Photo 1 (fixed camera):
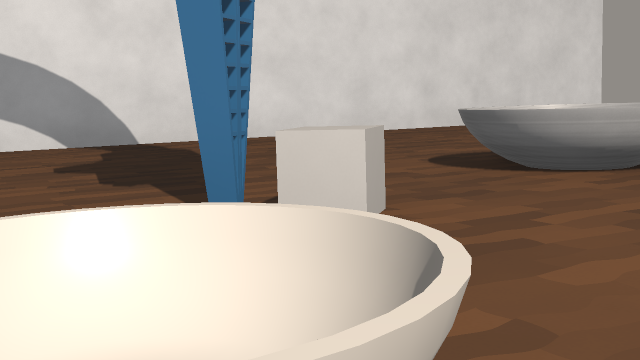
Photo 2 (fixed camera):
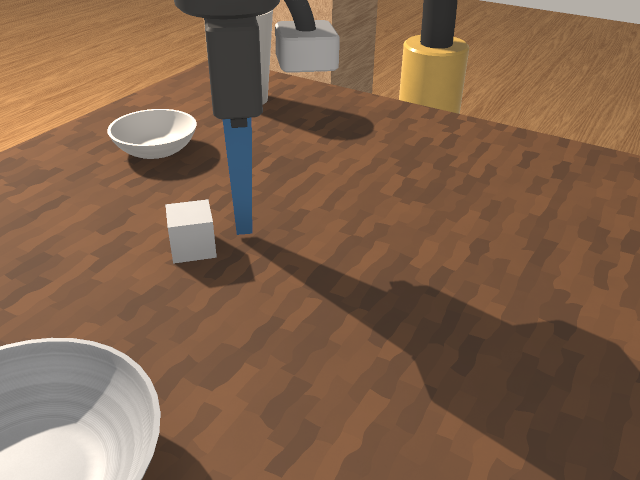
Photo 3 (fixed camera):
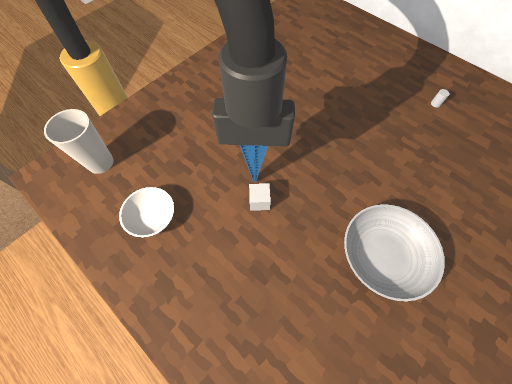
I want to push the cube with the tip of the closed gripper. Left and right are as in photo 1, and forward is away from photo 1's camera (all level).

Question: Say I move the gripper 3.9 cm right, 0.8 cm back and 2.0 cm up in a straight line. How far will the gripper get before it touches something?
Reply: About 2.1 cm
